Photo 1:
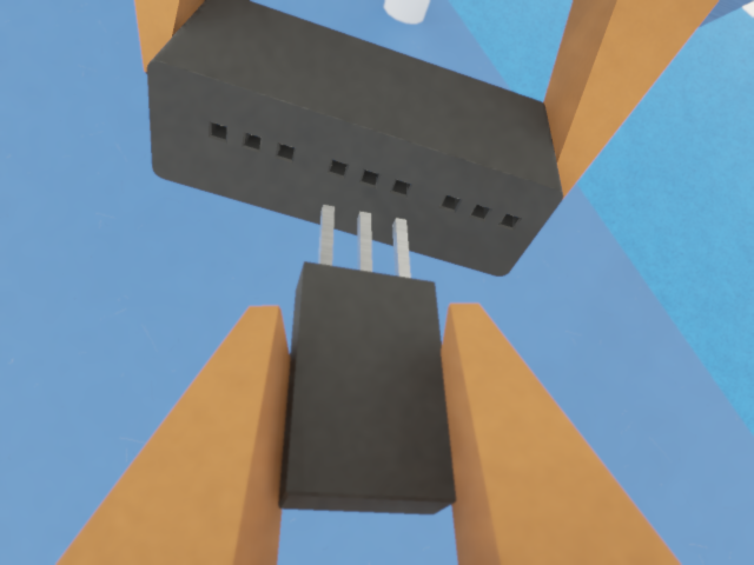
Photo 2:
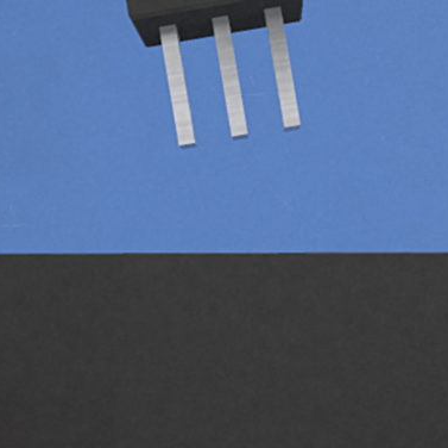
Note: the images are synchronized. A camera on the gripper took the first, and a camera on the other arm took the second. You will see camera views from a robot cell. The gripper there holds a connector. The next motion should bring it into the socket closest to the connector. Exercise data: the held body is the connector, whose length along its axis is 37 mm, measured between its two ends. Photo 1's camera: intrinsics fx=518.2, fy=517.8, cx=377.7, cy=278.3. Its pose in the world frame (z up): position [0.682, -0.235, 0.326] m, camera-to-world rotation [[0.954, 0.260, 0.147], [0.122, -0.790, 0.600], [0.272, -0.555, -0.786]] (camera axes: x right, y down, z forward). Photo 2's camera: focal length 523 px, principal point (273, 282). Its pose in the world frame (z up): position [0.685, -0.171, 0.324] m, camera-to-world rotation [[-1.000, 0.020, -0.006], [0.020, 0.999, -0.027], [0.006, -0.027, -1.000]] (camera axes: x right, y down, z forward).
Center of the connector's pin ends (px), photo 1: (364, 216)
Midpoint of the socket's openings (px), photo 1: (369, 178)
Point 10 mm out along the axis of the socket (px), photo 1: (360, 221)
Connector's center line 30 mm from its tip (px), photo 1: (366, 431)
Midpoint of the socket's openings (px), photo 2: (242, 253)
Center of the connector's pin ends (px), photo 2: (240, 137)
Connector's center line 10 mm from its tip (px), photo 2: (223, 35)
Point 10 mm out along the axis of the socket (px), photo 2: (241, 153)
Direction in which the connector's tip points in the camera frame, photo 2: [0.17, 0.99, -0.01]
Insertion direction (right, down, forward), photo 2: [0.00, 1.00, 0.06]
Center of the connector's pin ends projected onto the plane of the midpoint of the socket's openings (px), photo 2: (241, 253)
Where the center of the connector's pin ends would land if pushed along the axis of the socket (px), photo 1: (373, 168)

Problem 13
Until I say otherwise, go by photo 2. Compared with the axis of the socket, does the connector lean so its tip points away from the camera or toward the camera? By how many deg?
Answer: Toward, 4.7 degrees

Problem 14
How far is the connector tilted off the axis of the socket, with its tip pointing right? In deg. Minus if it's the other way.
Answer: 9.1

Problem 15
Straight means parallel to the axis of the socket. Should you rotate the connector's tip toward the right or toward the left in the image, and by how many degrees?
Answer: Toward the left, 9.1°

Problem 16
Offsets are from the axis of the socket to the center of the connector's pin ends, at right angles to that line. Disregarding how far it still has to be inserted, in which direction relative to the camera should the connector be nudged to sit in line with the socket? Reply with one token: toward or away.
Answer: away

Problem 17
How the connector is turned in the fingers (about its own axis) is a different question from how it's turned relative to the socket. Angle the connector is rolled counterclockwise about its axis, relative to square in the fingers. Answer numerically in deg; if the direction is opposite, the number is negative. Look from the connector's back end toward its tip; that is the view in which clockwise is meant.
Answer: -15.8

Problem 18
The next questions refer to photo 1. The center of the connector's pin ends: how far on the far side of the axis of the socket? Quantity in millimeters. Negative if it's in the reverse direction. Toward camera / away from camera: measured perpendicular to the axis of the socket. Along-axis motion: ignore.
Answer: -2.1

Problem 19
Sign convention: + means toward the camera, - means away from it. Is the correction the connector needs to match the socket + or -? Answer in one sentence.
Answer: The correction is -.
